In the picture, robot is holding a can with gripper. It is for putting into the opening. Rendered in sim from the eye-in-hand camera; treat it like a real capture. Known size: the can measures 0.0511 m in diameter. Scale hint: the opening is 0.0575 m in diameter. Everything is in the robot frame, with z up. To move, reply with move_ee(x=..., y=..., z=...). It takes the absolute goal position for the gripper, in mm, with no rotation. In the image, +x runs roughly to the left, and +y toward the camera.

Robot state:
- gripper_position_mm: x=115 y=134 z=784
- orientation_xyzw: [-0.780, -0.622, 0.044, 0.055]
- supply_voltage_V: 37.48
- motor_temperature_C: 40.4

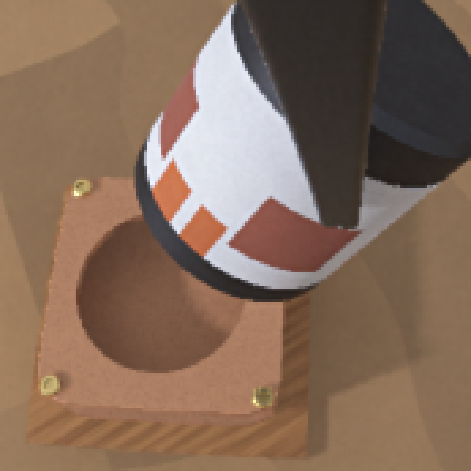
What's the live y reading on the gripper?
134
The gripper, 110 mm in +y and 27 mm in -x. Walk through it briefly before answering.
Now at x=115 y=134 z=784
Move by x=-27 y=110 z=0
x: 115 - 27 = 88
y: 134 + 110 = 244
z: 784 + 0 = 784
Answer: move_ee(x=88, y=244, z=784)
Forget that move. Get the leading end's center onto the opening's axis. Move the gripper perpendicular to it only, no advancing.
move_ee(x=141, y=123, z=784)
